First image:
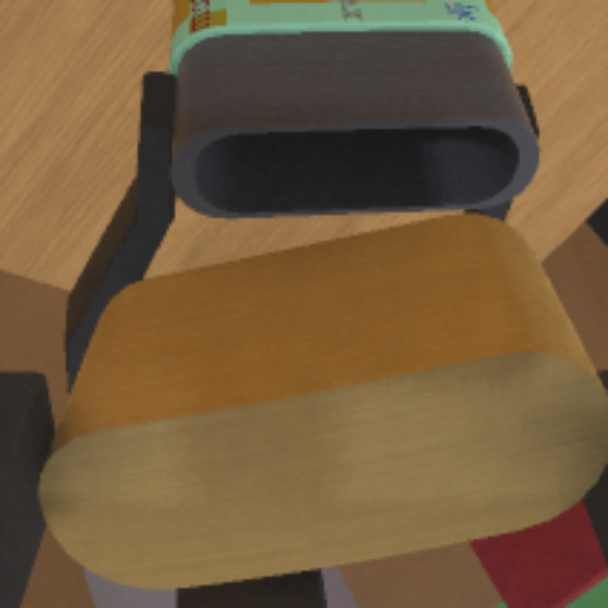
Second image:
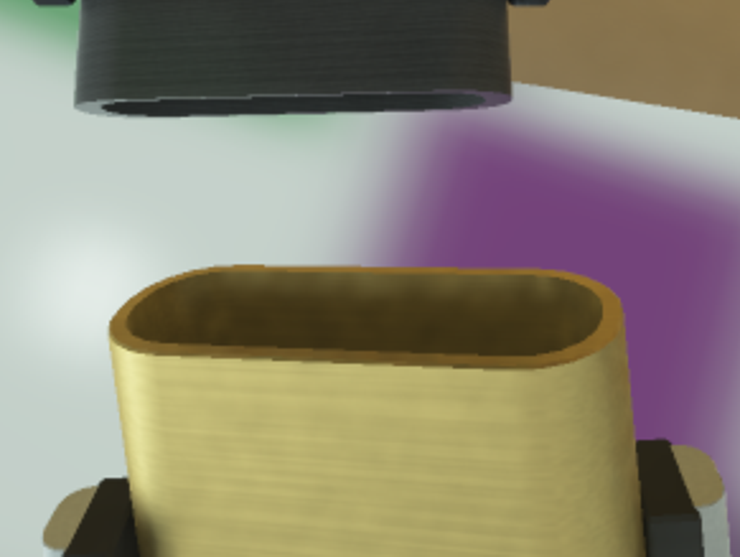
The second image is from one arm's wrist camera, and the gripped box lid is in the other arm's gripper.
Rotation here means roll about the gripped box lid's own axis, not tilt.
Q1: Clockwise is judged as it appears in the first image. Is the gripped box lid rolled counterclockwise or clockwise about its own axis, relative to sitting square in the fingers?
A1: counterclockwise
